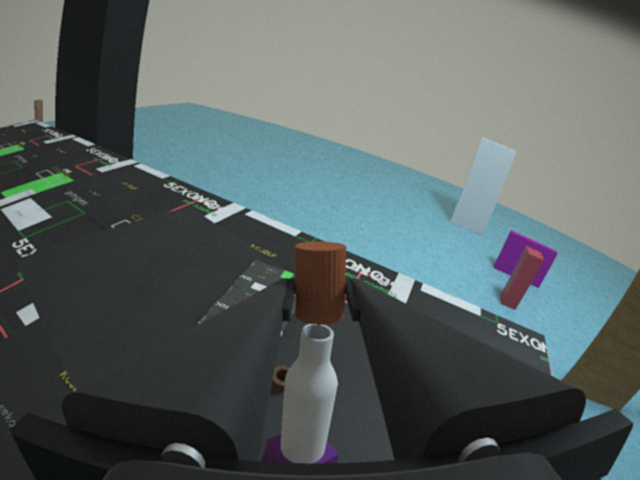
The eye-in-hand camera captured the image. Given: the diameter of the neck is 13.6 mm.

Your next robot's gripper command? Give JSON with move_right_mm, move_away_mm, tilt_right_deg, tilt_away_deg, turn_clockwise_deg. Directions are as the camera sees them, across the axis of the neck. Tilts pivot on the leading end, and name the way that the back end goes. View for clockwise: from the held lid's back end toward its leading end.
{"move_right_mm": -0.2, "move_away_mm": 4.0, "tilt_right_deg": 6, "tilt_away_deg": -8, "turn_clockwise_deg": 0}
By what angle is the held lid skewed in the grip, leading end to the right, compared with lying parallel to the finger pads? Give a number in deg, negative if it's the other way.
0
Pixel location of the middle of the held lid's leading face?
(319, 315)
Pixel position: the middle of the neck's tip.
(317, 331)
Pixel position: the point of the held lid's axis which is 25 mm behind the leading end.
(320, 253)
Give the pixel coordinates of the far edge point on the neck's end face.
(318, 323)
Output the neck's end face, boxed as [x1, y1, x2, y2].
[301, 323, 333, 341]
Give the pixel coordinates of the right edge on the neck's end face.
(333, 333)
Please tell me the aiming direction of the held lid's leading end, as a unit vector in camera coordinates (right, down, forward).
[0.00, 0.99, 0.17]
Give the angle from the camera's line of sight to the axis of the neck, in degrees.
57 degrees
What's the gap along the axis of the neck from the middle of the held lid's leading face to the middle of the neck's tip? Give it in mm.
10.5 mm
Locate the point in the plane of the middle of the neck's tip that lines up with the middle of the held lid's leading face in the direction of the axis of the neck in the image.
(317, 337)
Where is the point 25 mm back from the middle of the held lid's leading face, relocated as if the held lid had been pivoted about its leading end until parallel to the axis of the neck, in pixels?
(327, 256)
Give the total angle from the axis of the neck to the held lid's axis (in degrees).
10 degrees
